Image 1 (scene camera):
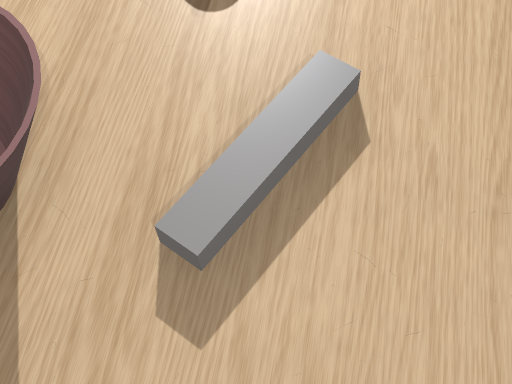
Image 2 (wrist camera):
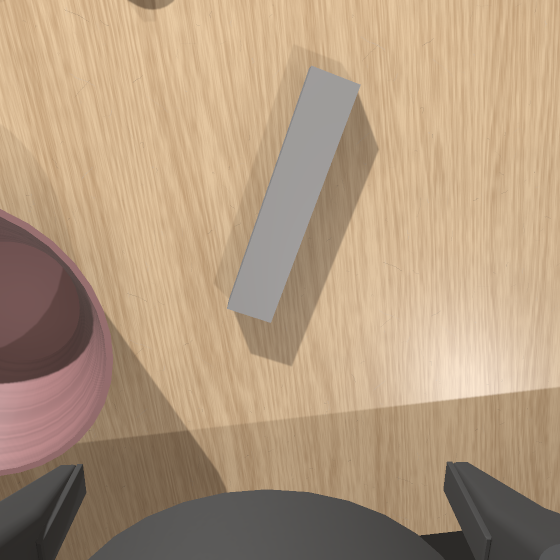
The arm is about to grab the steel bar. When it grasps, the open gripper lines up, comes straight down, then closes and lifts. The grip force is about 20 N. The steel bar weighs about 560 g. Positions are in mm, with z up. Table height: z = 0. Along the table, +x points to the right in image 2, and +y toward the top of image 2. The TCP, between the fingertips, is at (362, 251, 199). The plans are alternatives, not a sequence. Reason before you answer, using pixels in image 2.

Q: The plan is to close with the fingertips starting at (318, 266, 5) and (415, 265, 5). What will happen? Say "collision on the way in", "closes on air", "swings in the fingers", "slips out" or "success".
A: Open fingertips: (193, 245) and (352, 245)
Their height above the table: 5 mm
Way in: clear.
The fingers overlap it by 12 mm from their tips.
Width at the pads: 32 mm
Once gripped, the pads press on it about 20° from head-on.
Weight: about 560 g
Center of mass: (289, 201), 29 mm horizontally from the middle of where it's gripped
That's more twist than the pads can resist.
Answer: swings in the fingers

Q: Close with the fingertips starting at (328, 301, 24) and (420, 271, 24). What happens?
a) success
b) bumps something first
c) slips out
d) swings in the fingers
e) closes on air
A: Open fingertips: (203, 193) and (366, 244)
Their height above the table: 24 mm
Way in: clear.
Between the pads: nothing. They close 6 mm short of it.
Answer: e
